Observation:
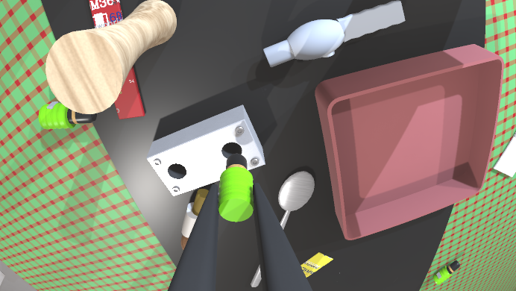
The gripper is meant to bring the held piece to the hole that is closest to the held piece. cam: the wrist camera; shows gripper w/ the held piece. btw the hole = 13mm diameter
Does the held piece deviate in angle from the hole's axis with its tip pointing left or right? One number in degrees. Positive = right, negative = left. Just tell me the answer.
2
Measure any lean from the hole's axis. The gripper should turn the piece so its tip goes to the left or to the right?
So the tip goes to the left.
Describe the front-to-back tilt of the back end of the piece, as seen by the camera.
Leaning away from the camera
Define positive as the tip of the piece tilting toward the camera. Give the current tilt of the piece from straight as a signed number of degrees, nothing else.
2
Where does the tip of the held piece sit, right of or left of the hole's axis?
Right
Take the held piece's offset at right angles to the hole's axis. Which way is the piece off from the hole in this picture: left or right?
right
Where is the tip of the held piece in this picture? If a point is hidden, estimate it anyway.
[236, 160]
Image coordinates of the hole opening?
[231, 151]
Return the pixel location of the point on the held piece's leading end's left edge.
[228, 160]
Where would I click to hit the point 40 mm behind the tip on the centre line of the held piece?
[235, 208]
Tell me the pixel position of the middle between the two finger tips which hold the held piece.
[235, 195]
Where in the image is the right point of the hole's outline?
[242, 150]
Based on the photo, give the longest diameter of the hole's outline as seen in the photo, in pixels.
21 px
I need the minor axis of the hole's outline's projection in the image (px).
17 px
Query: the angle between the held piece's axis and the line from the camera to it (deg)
37°
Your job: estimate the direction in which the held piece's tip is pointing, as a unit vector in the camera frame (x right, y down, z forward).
[0.01, -0.58, 0.81]
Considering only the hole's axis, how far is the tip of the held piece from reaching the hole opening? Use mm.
10 mm
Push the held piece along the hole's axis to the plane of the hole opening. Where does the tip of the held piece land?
[236, 150]
